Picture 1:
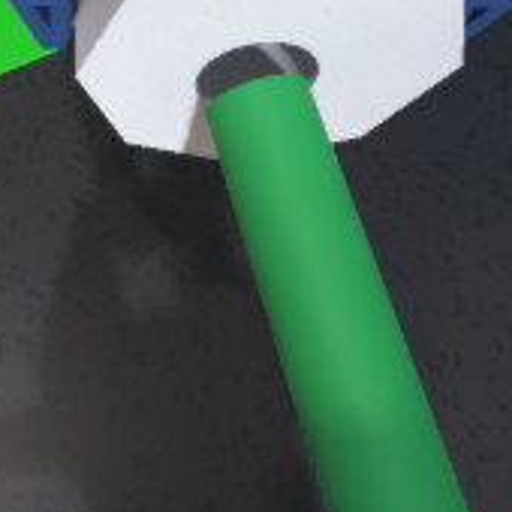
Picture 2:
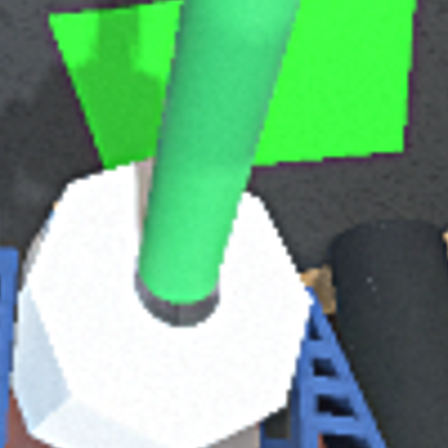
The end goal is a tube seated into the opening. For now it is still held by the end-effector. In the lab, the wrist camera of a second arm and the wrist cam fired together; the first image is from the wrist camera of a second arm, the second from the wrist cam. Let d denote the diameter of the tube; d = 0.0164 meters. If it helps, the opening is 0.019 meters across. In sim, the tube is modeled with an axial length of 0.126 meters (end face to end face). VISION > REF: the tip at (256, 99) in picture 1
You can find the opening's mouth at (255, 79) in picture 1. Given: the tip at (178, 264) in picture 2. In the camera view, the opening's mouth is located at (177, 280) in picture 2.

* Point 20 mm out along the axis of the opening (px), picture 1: (275, 194)
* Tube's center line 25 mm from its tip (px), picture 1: (307, 252)
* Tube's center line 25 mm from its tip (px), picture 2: (193, 199)
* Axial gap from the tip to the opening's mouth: 2 mm
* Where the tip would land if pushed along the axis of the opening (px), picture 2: (175, 267)
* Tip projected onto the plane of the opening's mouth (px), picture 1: (254, 88)
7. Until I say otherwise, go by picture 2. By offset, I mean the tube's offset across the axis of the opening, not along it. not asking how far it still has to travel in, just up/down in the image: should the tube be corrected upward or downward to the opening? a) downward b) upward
a
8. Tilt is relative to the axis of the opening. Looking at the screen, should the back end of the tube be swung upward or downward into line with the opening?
downward
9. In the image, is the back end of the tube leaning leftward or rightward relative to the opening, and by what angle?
Leftward, 11°
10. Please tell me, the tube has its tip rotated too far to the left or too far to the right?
Too far to the right.
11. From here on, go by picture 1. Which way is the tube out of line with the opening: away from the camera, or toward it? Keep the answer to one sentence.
It is out of line away from the camera.
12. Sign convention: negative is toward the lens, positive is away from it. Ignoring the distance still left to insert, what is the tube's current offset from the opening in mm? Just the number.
2
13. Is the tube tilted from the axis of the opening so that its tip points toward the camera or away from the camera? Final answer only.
Toward
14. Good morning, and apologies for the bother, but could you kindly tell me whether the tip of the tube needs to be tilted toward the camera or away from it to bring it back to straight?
Away
